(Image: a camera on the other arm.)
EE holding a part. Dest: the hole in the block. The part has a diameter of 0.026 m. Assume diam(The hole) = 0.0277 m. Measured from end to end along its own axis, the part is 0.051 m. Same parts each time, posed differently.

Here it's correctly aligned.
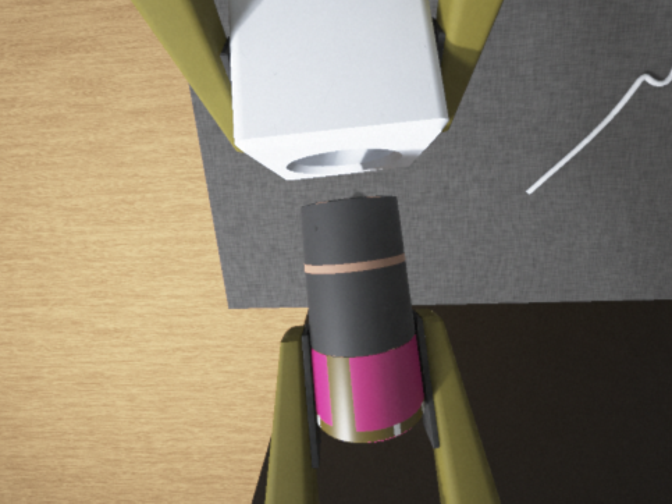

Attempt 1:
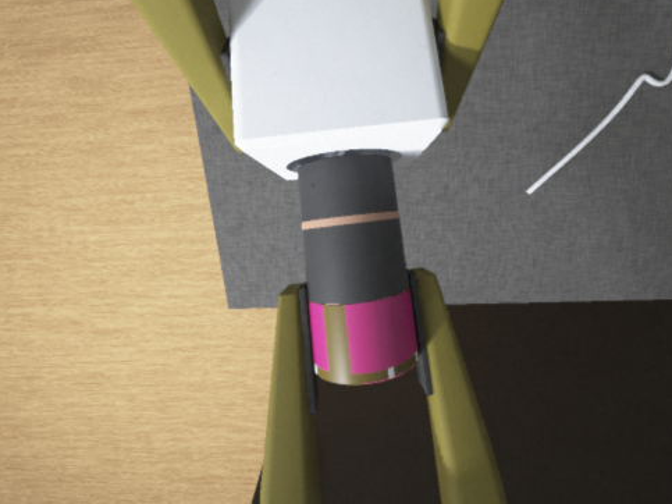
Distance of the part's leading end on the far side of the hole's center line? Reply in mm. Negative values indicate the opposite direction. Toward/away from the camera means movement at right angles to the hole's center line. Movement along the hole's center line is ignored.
1
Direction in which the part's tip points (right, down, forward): [-0.12, -0.98, 0.17]

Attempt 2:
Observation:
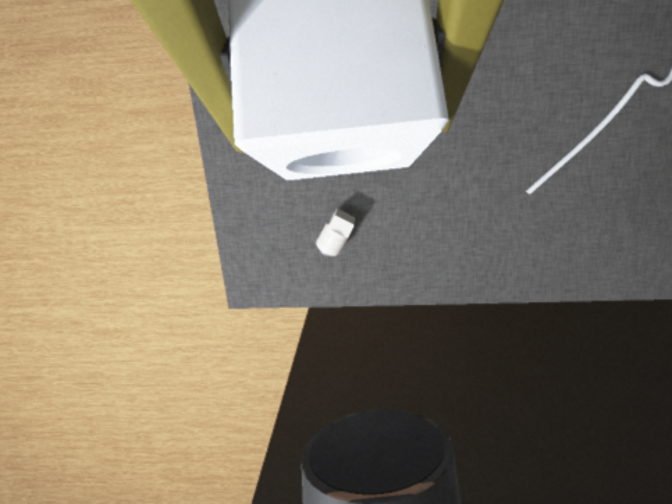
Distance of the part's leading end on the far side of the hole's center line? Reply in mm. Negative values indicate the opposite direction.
-23
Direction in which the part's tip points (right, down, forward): [-0.09, -0.97, 0.24]
